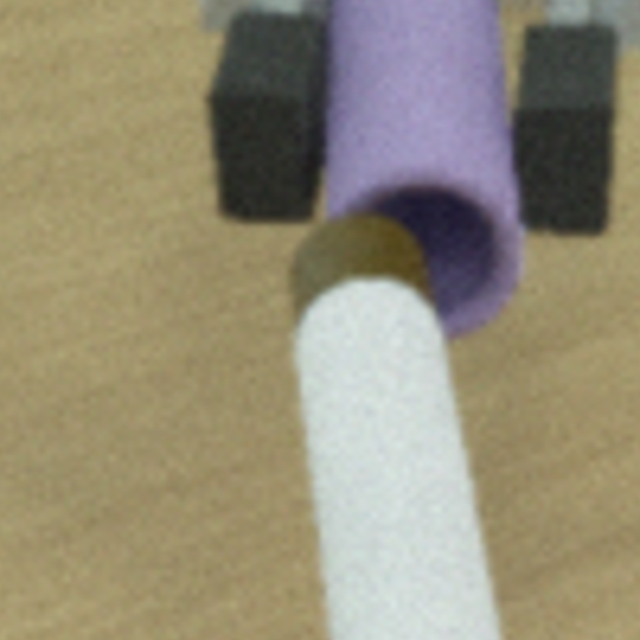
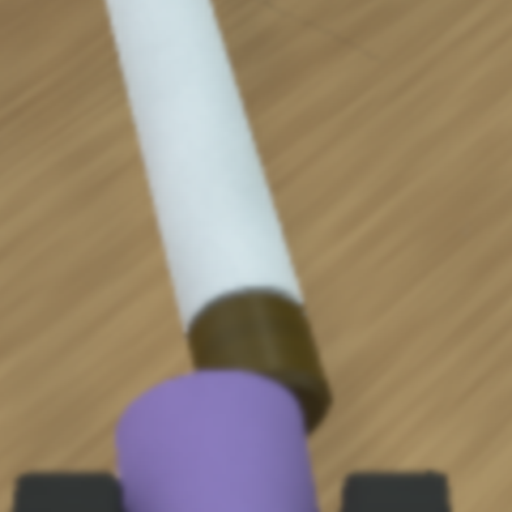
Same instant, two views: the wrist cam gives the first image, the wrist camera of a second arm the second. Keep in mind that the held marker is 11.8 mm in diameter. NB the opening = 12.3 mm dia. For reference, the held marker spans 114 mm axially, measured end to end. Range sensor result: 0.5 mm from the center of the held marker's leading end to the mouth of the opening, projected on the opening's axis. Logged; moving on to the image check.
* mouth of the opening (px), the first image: (425,260)
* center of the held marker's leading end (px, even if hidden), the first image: (357,270)
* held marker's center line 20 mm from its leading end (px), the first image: (378,406)
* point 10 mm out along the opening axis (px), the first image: (428,325)
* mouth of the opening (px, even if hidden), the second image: (208,427)
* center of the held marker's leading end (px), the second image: (272,420)
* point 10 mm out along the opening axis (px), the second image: (197,343)
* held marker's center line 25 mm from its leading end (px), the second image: (220,230)
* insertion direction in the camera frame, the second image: [0.14, 0.75, -0.64]
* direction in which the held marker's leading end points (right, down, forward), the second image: [0.22, 0.74, -0.63]
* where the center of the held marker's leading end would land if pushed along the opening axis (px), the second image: (272,424)
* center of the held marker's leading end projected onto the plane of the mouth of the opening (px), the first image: (357,267)

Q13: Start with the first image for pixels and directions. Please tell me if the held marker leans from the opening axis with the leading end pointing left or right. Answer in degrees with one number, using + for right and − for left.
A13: -5

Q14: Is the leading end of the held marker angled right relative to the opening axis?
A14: no

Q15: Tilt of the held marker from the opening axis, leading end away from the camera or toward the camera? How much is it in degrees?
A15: 0°

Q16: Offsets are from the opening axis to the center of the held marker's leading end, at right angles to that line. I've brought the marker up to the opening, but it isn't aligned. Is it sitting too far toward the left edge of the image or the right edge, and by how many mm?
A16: The left edge, 6 mm

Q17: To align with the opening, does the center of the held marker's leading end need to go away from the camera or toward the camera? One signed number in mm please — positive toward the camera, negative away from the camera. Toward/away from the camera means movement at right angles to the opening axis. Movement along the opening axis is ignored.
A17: 1
